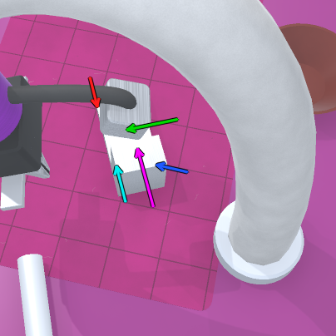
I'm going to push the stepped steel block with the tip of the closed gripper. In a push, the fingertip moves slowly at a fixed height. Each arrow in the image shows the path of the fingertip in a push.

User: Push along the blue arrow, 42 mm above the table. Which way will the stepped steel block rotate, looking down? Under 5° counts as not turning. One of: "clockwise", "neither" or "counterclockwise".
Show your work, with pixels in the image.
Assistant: The push goes from [186, 171] to [157, 165].
In the image, it goes mostly left.
The center of mass is at [133, 152]. Projected to the push's height, it's at [133, 143].
The push's line passes below the center of mass.
Pushing left, below the center of mass, turns it clockwise.
Answer: clockwise
